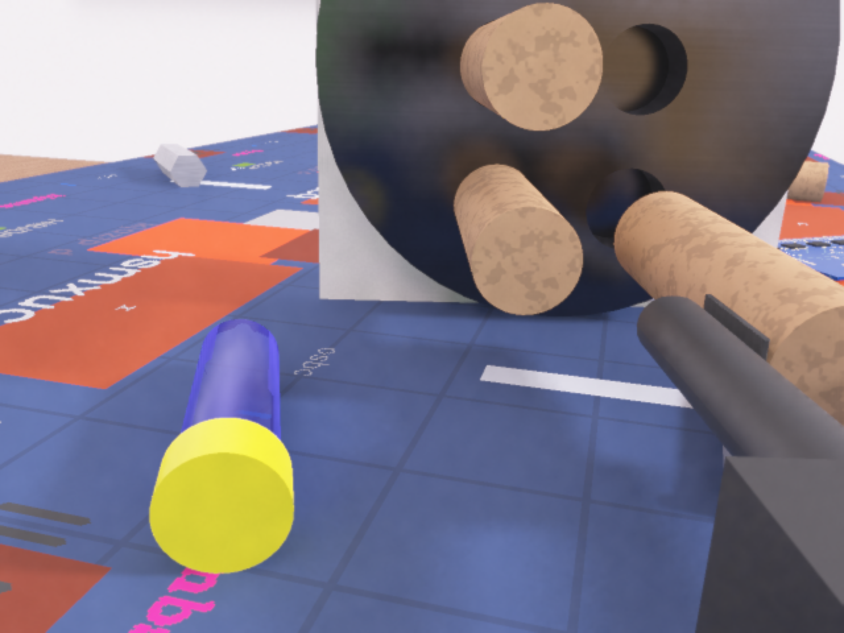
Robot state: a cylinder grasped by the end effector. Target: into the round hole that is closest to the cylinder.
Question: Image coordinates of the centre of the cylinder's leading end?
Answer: [659, 237]

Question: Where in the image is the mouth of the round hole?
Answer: [627, 209]

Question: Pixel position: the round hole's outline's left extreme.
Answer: [586, 210]

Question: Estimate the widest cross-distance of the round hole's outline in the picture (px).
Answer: 85

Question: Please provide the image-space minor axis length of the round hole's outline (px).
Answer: 77

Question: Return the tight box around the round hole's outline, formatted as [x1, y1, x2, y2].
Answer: [586, 168, 668, 249]

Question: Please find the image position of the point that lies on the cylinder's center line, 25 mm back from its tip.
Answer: [699, 268]

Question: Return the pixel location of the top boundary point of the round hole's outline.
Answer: [631, 168]

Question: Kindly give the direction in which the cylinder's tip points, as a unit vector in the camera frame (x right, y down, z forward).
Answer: [-0.05, -0.37, 0.93]

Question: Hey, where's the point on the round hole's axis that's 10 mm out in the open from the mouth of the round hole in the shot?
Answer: [637, 216]

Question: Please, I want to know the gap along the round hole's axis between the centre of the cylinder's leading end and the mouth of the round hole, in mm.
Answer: 30.5

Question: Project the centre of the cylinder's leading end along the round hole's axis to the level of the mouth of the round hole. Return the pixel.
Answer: [626, 213]

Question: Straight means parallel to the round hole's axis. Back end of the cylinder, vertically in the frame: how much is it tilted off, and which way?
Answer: 3°, down

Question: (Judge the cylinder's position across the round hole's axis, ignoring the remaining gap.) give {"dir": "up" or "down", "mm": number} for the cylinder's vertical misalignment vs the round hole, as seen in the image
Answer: {"dir": "down", "mm": 1.1}

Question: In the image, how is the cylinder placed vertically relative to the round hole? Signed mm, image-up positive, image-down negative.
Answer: -1.1 mm

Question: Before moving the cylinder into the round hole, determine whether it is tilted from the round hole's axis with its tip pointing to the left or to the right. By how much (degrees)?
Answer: 2° left
